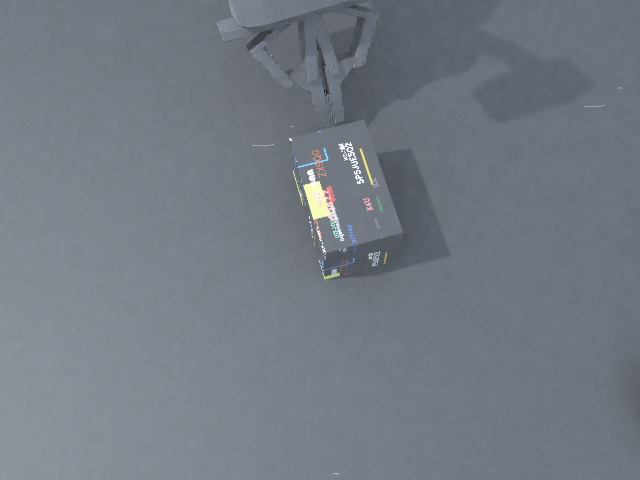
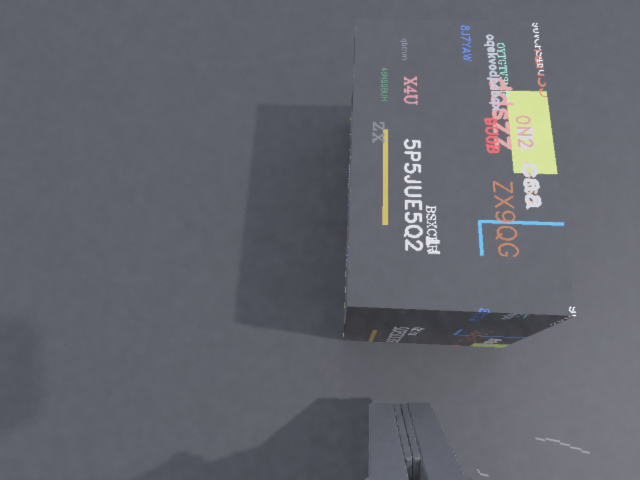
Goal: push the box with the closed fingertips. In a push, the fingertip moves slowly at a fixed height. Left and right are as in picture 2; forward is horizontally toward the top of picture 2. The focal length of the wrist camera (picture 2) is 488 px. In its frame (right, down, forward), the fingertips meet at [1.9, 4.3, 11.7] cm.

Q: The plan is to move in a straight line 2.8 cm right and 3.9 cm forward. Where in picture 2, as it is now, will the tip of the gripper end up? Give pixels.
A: [497, 264]

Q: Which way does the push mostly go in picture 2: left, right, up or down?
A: up

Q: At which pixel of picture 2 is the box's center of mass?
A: [433, 192]

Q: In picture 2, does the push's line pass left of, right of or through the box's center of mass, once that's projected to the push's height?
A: Right of it

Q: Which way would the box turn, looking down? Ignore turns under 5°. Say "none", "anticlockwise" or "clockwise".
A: anticlockwise
